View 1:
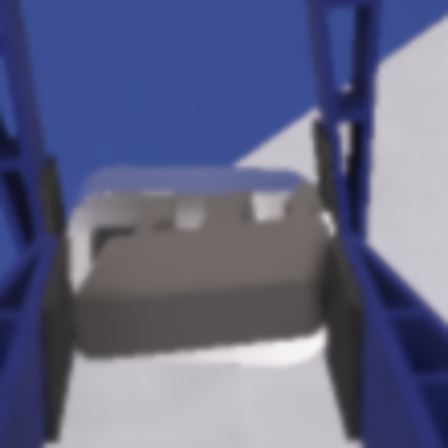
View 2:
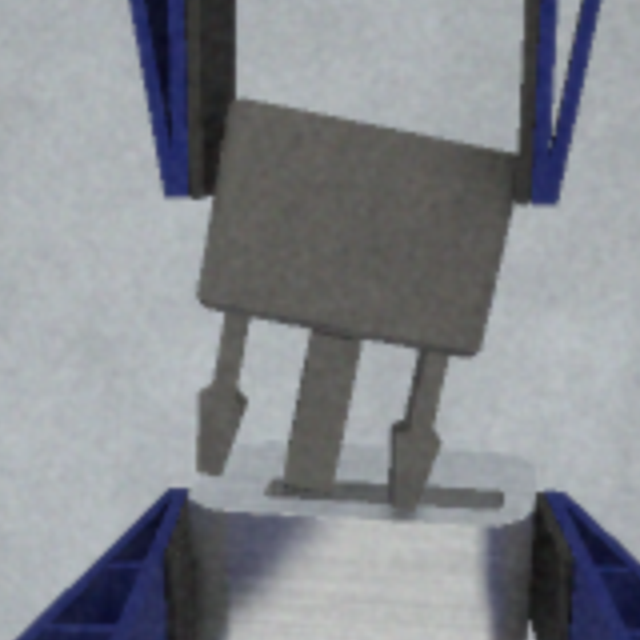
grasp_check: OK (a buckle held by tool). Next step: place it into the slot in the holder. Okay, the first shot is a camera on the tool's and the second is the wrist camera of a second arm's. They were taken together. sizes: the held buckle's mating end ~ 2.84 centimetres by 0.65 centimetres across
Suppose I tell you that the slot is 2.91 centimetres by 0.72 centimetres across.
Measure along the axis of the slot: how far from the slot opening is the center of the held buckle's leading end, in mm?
3 mm
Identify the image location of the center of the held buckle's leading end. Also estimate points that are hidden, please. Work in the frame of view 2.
x=306, y=485
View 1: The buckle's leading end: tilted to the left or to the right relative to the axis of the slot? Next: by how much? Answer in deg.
Right, 10.4°
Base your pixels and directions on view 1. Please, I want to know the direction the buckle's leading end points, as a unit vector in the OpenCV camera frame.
[0.18, -0.34, 0.92]
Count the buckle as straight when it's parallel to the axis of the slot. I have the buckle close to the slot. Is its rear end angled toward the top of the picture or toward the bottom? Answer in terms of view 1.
Bottom
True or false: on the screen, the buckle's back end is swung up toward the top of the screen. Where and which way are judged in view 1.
False
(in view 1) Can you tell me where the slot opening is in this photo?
x=183, y=249
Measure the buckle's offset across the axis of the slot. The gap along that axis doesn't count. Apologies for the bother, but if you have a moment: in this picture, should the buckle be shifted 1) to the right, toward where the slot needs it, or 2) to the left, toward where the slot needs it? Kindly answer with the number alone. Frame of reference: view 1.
2
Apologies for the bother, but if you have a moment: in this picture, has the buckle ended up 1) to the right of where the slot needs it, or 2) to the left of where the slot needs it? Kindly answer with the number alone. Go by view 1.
1
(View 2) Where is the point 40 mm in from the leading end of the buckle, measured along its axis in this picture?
x=375, y=139
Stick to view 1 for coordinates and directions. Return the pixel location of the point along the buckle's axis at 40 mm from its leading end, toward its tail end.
x=193, y=314
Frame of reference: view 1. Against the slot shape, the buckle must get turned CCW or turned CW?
CW
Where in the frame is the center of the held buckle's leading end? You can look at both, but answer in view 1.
x=237, y=211
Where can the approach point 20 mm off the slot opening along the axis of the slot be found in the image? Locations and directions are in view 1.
x=183, y=286
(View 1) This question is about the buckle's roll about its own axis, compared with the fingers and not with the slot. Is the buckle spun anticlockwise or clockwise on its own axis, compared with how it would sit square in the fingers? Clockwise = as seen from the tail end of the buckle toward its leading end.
Anticlockwise
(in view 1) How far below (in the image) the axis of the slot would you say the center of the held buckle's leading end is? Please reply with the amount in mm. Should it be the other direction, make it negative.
-7
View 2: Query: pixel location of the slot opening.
x=383, y=493
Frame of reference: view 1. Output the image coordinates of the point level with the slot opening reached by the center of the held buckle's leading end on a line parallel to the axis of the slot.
x=236, y=206
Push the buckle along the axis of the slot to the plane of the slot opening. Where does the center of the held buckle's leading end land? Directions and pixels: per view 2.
x=306, y=509
